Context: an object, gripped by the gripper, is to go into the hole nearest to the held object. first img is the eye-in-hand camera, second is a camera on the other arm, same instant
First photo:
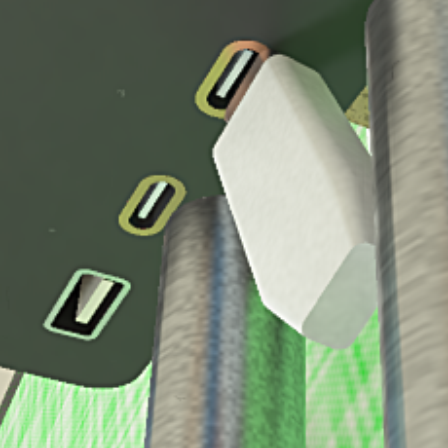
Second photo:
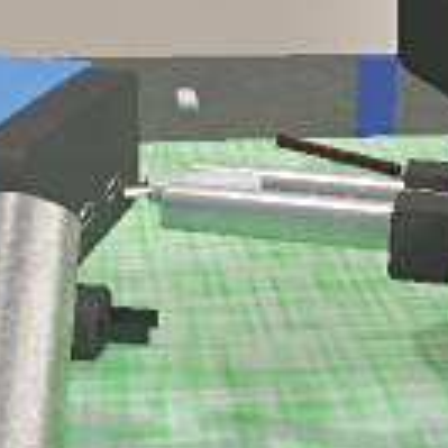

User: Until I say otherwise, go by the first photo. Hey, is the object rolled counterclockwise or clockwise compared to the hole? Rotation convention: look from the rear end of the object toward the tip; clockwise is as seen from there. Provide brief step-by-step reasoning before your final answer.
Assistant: Across its tip, its midline runs from (231, 124) to (275, 50)
Matched to the hole, that would run from (235, 126) to (270, 47)
So it's rolled about 7° clockwise
Final answer: clockwise
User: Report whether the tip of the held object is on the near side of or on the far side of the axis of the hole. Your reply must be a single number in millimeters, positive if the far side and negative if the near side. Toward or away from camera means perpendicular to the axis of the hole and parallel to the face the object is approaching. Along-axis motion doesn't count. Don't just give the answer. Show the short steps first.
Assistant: The first photo: tip at (253, 87), hole at (234, 79)
The second photo: tip at (121, 190), hole at (113, 187)
Let g be the gap along the axis, d the offset away from the first photo's camera, and s the offset to the right in the first photo
s ≈ 1.8 mm
In the first photo it looks 0.6 mm out along the axis: 0.7 g + 0.71 d - 0.01 s = 0.6
In the second photo it looks 2.4 mm out along the axis: 0.95 g - 0.22 d + 0.21 s = 2.4
Solving: g = 1.9 mm, d = -1.0 mm
Final answer: -1.0
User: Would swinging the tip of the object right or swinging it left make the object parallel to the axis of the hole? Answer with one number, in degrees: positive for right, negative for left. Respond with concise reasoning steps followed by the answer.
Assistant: Tip at (253, 87)
30 mm back along its center line: (325, 241)
If it were straight, that would be at (241, 369)
The difference has a component of 73.0 px right
At about 13.72 px/mm, that's 73.0 / 13.72 = 5.3 mm
Its rear end leans asin(5.3 / 30) = 10° that way, so its tip points left
Final answer: 10
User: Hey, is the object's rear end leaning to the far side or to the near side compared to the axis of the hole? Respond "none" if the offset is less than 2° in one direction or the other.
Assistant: near side
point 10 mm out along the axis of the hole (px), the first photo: (229, 160)
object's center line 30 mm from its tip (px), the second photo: (230, 183)
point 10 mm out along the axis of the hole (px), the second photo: (149, 191)
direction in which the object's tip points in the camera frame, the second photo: [-0.97, 0.04, -0.23]
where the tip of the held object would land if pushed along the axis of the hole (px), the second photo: (115, 190)
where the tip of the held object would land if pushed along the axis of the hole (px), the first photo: (253, 73)
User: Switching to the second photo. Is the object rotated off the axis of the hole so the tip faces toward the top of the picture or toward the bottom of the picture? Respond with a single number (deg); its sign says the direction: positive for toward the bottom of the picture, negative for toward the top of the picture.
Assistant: 9
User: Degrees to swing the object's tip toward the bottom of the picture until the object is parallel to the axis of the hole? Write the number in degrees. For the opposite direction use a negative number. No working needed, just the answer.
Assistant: -9
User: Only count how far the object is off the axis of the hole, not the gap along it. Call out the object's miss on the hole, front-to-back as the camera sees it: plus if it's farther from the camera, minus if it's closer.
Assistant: +2.0 mm
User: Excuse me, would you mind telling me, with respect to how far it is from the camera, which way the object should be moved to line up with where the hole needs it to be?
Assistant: Nearer the camera
